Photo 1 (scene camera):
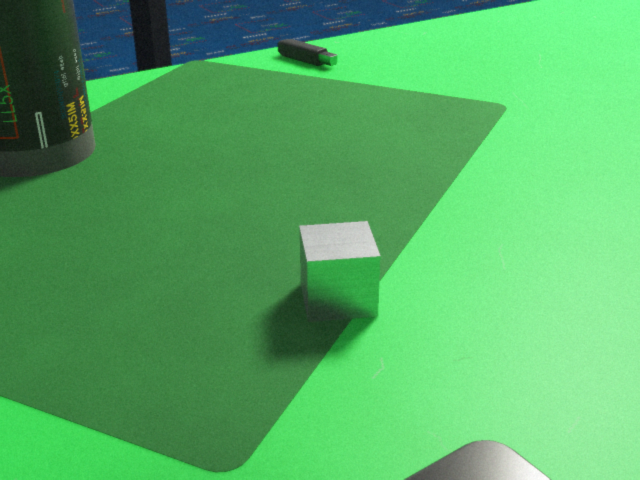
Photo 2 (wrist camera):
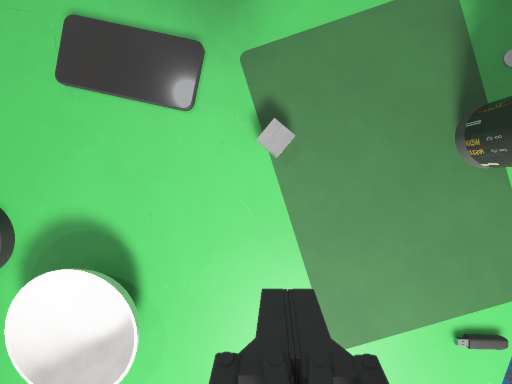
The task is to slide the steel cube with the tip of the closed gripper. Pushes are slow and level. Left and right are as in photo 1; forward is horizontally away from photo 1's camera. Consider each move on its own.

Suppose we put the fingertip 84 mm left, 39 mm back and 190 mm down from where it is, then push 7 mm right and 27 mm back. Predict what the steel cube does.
It slides, and turns counterclockwise by about 30° (seen from above).

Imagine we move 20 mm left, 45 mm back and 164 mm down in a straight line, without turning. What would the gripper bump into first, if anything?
Nothing

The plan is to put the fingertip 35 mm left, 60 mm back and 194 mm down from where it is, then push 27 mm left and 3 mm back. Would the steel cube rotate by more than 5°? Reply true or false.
true

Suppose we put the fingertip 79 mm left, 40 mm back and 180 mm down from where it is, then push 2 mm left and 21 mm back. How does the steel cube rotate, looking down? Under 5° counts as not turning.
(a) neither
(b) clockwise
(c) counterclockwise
c
